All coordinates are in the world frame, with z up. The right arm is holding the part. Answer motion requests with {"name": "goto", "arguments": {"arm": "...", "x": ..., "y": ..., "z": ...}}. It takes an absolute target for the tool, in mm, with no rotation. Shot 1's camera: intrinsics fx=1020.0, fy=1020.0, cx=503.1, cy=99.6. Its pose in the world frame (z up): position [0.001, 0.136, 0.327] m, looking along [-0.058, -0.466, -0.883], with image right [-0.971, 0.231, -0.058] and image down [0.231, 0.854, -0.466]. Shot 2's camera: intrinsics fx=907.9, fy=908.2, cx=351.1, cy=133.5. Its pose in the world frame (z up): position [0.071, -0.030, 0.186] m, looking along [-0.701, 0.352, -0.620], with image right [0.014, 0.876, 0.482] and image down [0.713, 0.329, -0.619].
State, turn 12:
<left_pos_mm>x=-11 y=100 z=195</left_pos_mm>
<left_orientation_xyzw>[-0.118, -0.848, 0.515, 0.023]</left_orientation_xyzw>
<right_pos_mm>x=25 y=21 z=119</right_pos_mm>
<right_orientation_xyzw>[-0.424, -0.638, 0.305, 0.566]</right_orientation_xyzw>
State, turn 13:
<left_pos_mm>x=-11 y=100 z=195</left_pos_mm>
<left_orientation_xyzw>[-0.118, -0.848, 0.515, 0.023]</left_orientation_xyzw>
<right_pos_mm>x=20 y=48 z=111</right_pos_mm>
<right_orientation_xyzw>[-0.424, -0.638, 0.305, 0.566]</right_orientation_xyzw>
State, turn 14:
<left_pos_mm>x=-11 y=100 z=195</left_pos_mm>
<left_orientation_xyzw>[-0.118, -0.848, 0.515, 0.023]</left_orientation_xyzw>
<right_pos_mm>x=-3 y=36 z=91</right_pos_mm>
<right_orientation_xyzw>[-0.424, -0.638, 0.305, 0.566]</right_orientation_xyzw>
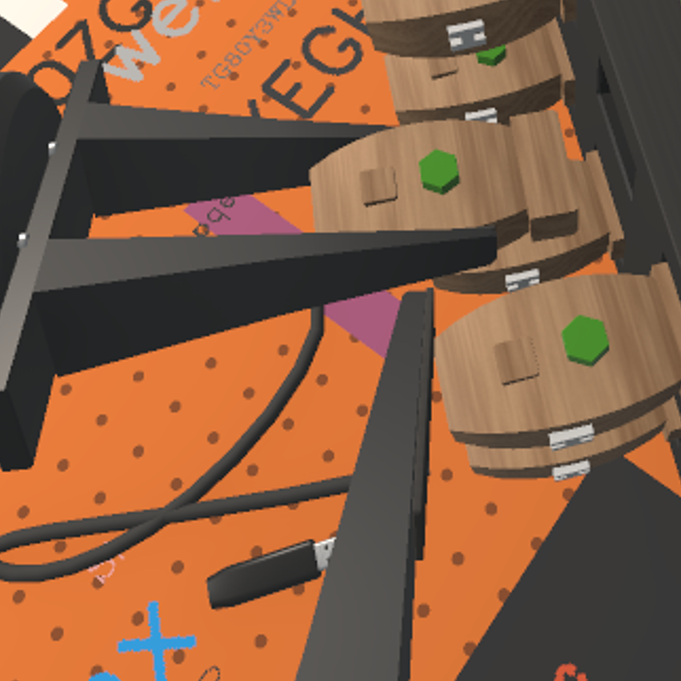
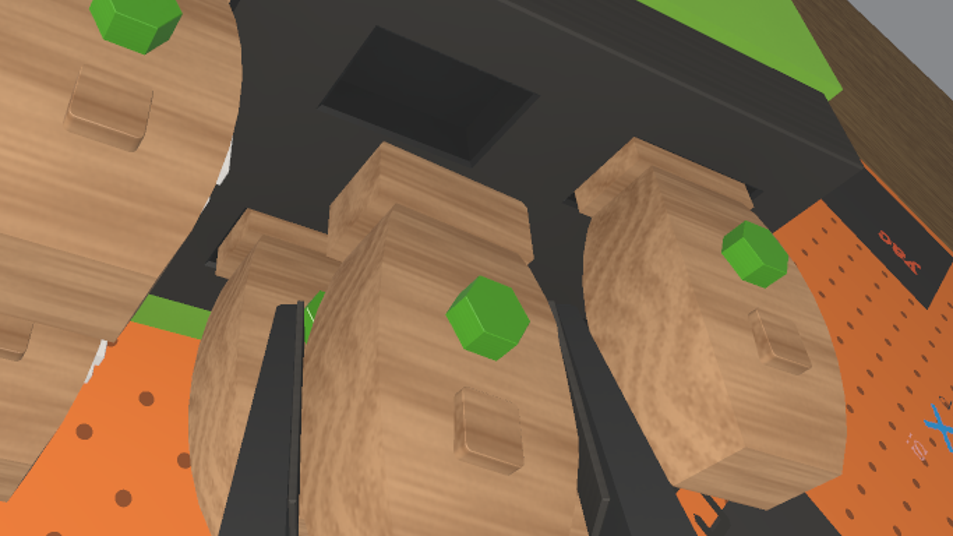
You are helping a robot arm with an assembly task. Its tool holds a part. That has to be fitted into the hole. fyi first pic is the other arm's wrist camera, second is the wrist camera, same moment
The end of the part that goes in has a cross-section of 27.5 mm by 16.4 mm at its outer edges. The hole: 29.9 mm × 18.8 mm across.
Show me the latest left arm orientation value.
[-0.118, -0.848, 0.515, 0.023]
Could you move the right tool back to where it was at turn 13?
{"name": "goto", "arguments": {"arm": "right", "x": 20, "y": 48, "z": 111}}
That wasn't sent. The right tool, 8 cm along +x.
{"name": "goto", "arguments": {"arm": "right", "x": 77, "y": 36, "z": 91}}
